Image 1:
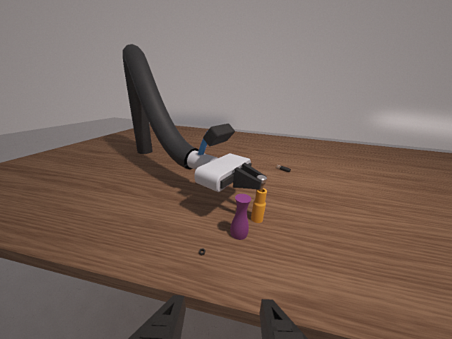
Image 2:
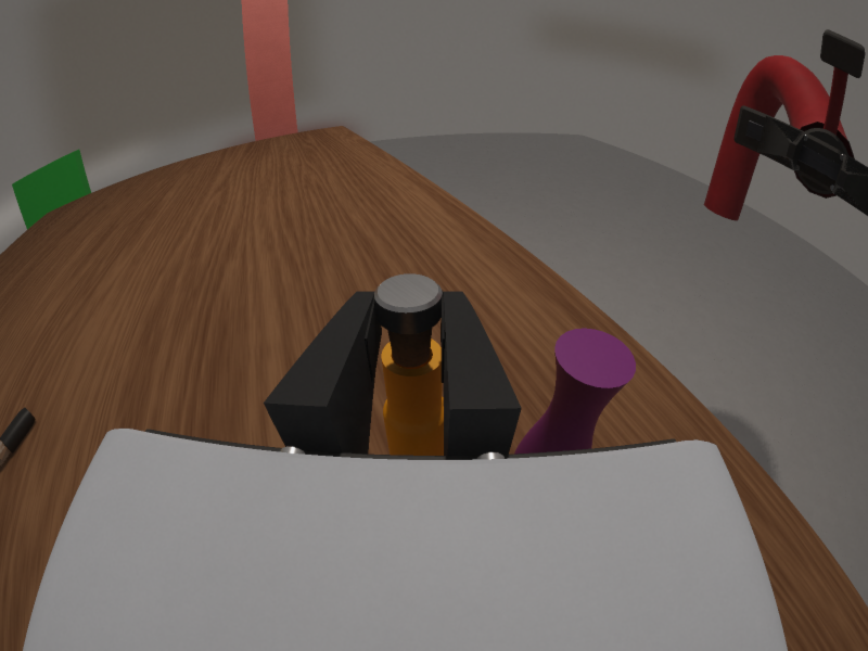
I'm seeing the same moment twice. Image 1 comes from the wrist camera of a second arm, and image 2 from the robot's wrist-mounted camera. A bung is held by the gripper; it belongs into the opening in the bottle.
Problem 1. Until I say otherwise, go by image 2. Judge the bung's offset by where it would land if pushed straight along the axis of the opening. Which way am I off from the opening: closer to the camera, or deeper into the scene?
Closer to the camera.

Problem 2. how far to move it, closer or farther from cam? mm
farther, 4.0 mm

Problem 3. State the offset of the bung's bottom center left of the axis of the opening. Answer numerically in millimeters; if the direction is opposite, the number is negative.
0.3
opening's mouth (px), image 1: (261, 190)
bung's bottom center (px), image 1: (260, 188)
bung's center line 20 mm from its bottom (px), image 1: (261, 179)
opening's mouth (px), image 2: (412, 354)
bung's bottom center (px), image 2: (411, 354)
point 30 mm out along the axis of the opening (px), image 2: (408, 277)
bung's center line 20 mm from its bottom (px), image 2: (408, 303)
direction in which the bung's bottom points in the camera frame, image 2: [0.00, 0.78, 0.62]
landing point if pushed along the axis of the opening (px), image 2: (411, 362)
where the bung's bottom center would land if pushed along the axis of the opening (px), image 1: (259, 189)
